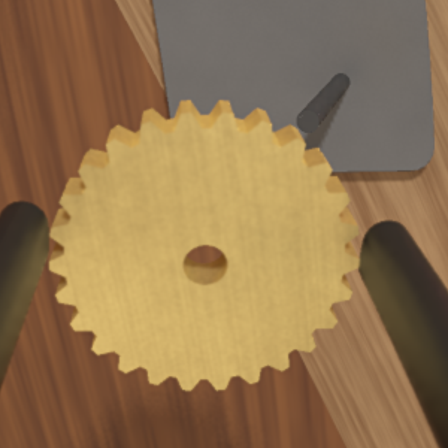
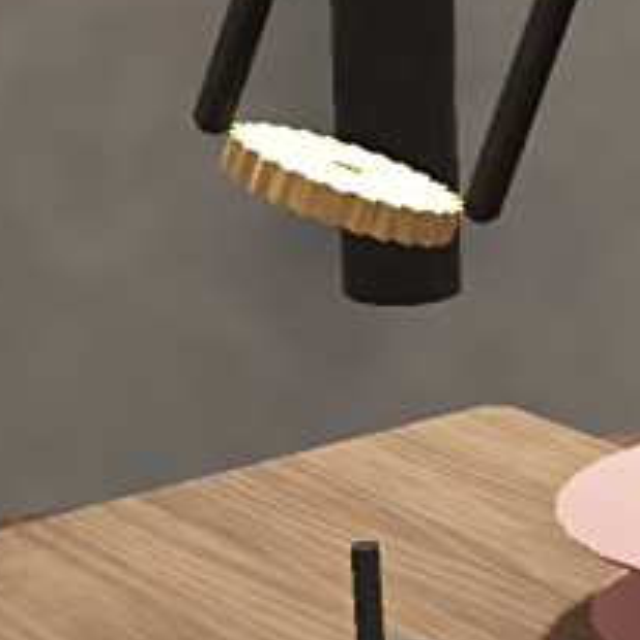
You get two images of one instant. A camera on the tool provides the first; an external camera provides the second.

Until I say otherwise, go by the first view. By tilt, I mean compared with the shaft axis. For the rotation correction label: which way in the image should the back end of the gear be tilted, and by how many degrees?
Left, 21°
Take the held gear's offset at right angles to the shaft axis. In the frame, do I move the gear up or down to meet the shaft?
up
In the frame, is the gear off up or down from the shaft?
down
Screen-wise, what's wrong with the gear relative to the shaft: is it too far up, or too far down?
It's too far down on the screen.
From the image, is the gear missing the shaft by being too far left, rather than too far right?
Yes
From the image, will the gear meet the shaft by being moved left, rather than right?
No
